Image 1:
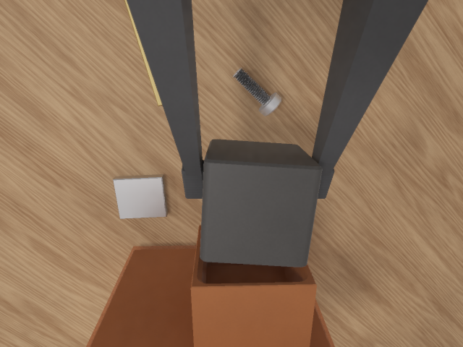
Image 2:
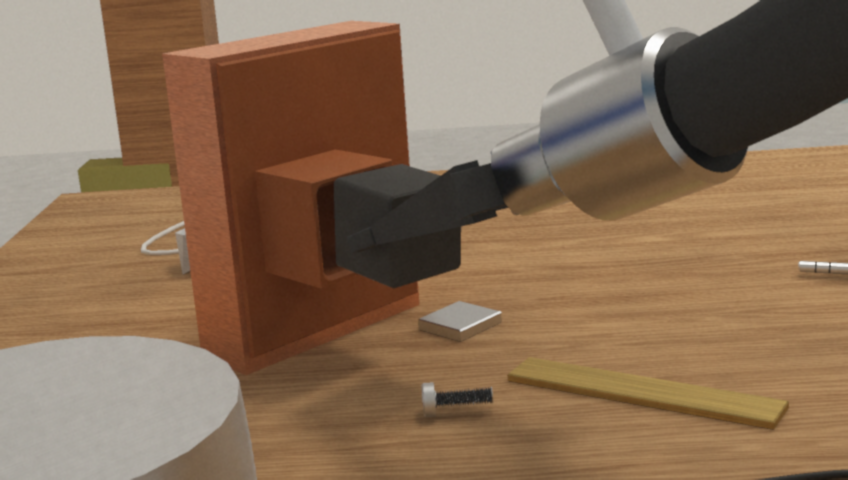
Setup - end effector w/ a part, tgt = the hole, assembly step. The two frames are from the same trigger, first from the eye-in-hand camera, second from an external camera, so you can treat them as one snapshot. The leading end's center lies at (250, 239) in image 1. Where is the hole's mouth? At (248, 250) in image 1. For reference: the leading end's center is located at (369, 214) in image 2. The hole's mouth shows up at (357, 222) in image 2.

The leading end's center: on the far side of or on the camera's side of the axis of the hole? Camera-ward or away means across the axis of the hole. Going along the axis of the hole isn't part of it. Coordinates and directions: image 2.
camera's side

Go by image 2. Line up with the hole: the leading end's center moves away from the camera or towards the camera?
away

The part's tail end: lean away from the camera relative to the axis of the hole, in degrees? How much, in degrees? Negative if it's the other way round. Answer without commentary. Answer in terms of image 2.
-2

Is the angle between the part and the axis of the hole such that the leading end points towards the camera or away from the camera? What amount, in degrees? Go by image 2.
2° away

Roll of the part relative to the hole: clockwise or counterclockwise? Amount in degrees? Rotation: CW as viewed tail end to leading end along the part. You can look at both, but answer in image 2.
2° clockwise

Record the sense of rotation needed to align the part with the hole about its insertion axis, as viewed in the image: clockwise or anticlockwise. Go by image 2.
anticlockwise

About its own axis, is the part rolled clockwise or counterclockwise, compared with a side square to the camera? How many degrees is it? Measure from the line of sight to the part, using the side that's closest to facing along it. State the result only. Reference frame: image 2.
26° counterclockwise
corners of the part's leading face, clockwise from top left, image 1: (208, 217), (287, 222), (305, 267), (201, 261)
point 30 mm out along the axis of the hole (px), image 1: (250, 192)
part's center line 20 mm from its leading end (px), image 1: (254, 198)
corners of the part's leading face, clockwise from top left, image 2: (334, 180), (402, 164), (403, 246), (336, 264)
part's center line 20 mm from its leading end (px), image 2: (397, 223)
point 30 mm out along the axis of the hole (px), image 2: (400, 233)
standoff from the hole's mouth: 9.6 mm
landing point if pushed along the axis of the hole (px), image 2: (356, 211)
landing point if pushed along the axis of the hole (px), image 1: (249, 257)

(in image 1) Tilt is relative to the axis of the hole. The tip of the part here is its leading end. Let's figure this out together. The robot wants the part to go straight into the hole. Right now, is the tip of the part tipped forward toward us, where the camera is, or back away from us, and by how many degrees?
Forward toward us, 3 degrees.

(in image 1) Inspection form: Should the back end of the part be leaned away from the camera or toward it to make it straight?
The back end should be leaned 3° toward the camera.

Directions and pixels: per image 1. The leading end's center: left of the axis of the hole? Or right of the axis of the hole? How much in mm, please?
0.6 mm right

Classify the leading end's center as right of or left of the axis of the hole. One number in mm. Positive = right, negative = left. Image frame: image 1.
0.6
